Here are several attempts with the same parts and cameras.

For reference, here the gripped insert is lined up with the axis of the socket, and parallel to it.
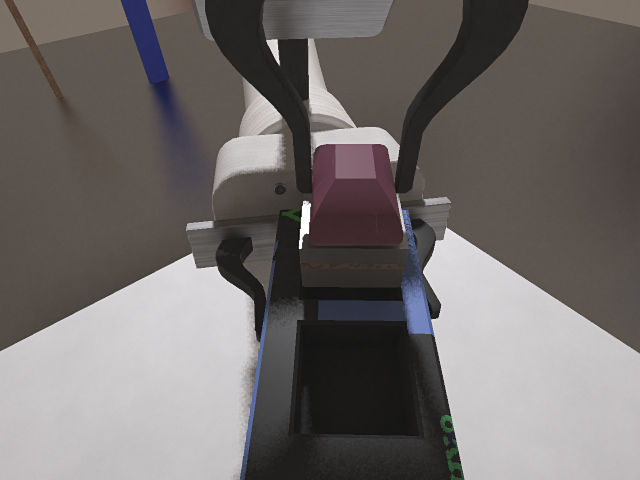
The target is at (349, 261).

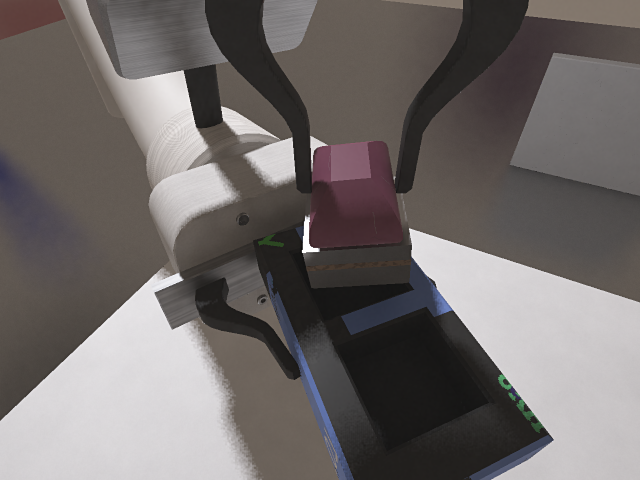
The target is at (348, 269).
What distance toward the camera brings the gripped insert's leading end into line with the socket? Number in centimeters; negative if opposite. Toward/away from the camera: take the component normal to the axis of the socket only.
+0.2
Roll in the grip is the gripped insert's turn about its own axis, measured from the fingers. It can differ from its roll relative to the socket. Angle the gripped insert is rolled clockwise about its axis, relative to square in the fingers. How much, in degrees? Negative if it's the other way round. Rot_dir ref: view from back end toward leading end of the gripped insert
0
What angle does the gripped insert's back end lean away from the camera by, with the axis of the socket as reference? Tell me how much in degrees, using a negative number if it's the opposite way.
-2
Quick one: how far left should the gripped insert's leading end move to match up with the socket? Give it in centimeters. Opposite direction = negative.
+0.3
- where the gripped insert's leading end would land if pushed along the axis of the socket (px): (356, 265)

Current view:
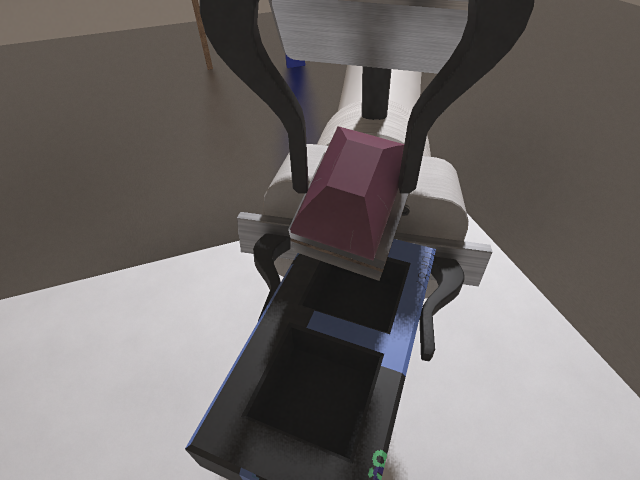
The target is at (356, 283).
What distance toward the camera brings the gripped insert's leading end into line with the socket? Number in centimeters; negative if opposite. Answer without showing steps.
+0.9
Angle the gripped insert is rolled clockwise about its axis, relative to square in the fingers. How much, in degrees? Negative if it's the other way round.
+20
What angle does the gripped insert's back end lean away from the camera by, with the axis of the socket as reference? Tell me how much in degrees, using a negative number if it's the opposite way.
-19
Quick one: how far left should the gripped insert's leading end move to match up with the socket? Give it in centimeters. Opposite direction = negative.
-0.3
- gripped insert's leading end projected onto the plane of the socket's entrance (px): (348, 262)

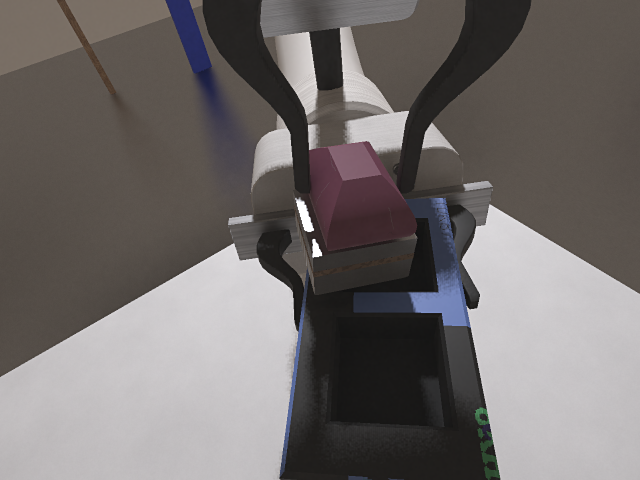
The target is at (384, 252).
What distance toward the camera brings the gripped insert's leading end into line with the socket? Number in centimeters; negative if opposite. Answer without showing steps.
-0.3
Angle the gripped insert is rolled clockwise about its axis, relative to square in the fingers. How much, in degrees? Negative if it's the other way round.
-14
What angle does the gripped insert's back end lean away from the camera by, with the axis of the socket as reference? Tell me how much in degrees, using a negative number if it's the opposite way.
+3
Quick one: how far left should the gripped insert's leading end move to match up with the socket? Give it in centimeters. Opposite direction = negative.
-1.1
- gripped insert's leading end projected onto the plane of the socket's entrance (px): (349, 261)

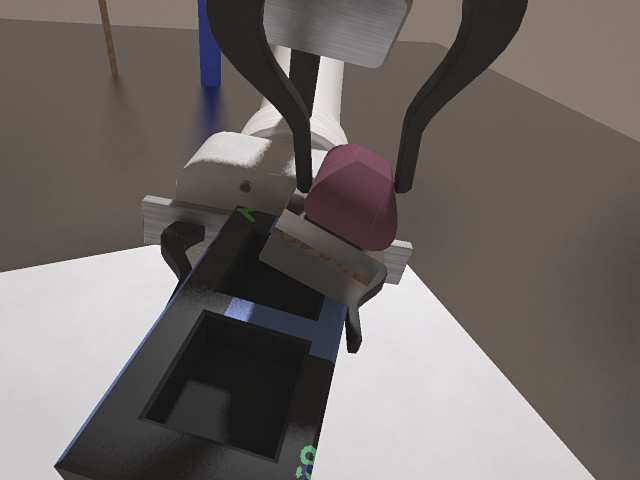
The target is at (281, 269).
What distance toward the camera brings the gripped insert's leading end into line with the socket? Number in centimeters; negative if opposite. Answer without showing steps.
-0.1
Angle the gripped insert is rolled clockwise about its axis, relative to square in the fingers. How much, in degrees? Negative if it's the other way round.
+7
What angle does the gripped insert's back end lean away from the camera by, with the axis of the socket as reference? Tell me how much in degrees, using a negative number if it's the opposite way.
+10
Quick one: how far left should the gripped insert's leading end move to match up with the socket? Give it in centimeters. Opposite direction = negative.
+0.9
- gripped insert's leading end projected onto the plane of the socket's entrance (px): (307, 276)

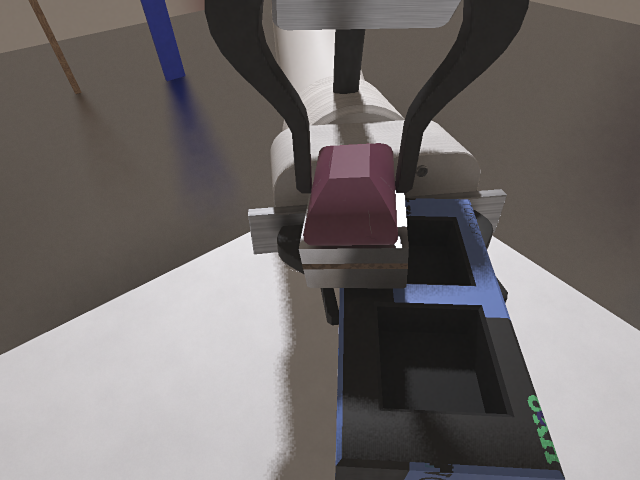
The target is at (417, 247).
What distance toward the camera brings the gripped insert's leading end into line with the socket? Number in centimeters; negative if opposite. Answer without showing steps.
-1.0
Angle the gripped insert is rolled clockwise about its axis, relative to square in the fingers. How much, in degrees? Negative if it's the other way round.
+5
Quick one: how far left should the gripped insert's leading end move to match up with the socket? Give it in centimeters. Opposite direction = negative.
-1.9
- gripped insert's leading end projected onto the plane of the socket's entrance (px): (357, 260)

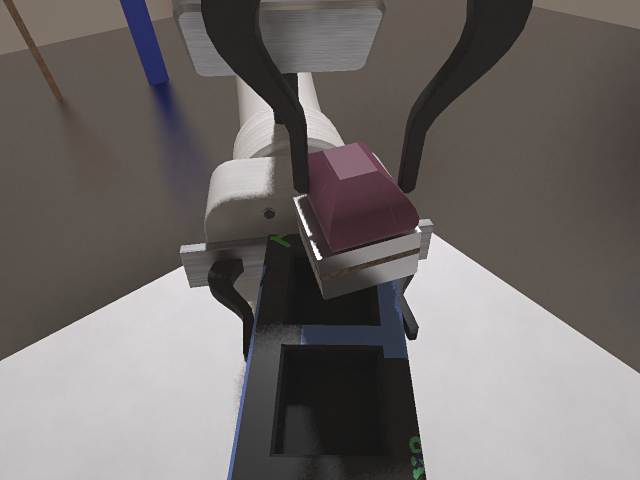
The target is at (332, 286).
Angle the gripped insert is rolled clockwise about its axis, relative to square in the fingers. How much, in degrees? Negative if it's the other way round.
-17
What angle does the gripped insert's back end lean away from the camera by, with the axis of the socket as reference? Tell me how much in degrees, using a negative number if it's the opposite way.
+2
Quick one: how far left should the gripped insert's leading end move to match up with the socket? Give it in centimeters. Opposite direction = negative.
+0.7
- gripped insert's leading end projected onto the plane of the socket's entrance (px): (352, 286)

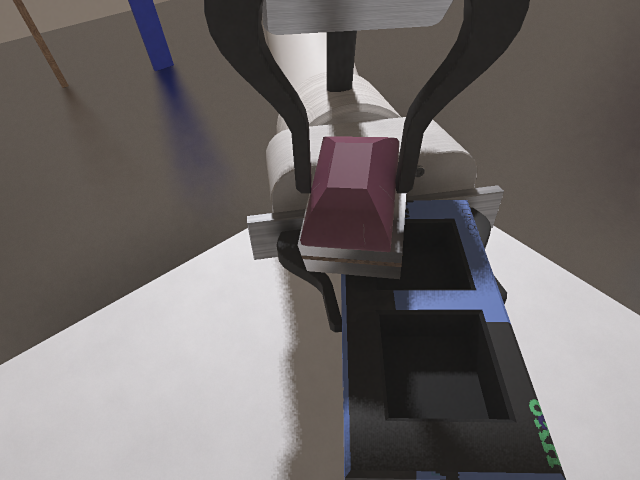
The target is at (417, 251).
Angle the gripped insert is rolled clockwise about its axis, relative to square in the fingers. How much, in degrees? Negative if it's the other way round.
+8
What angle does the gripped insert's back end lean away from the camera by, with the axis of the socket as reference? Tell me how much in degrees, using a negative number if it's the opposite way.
-11
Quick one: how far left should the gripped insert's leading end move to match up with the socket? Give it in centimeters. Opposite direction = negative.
-2.0
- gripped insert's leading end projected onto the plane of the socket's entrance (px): (357, 249)
